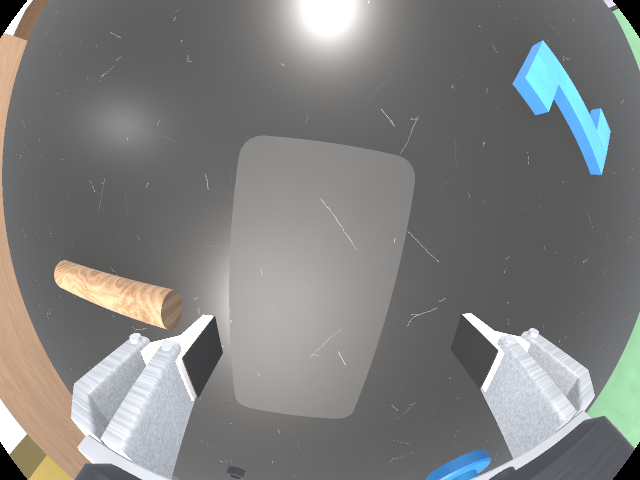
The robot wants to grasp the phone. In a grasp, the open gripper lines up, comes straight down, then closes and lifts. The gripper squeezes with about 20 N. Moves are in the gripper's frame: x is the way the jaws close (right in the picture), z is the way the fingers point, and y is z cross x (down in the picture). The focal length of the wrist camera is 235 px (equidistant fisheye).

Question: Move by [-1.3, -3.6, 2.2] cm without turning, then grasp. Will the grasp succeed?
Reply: Yes.

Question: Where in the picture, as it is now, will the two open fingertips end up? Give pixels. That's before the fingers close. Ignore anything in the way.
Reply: [202, 240] and [423, 243]

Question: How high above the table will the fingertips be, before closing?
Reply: 0.5 cm

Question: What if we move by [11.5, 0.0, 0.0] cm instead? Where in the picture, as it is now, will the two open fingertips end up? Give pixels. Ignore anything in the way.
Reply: [475, 329] and [575, 302]

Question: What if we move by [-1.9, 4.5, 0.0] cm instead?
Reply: [204, 396] and [398, 404]

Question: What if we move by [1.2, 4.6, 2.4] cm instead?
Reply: [266, 377] and [434, 370]
